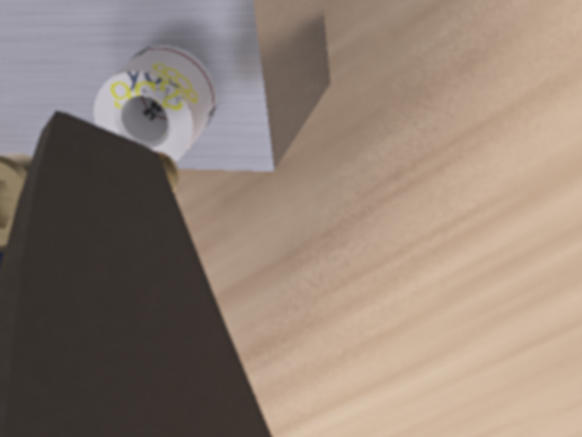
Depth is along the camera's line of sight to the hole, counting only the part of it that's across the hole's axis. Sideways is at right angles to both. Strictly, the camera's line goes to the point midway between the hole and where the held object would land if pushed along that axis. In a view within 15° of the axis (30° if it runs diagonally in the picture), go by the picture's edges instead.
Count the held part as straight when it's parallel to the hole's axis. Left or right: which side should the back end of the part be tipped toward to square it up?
Right

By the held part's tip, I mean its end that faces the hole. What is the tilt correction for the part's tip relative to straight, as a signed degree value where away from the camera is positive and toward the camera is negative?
-12°

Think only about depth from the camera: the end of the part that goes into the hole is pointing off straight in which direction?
Away from the camera

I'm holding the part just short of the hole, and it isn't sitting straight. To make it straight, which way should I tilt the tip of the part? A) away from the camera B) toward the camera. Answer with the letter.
B

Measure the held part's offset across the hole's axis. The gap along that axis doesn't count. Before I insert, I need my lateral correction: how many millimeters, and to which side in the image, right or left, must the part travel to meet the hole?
8 mm, left
